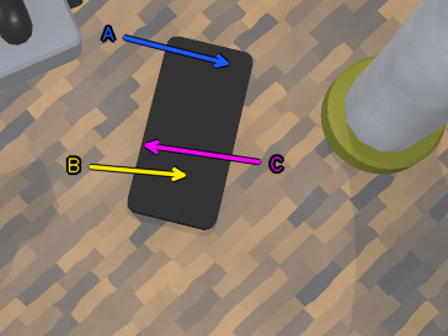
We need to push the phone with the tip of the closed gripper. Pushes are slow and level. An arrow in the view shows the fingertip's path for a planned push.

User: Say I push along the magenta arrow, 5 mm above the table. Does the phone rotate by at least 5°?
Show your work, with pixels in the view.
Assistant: The push goes from (258, 161) to (147, 145).
In the view, it goes mostly left.
The center of mass is at (190, 131).
The push's line passes below the center of mass.
Pushing left, below the center of mass, turns it clockwise.
Answer: Yes
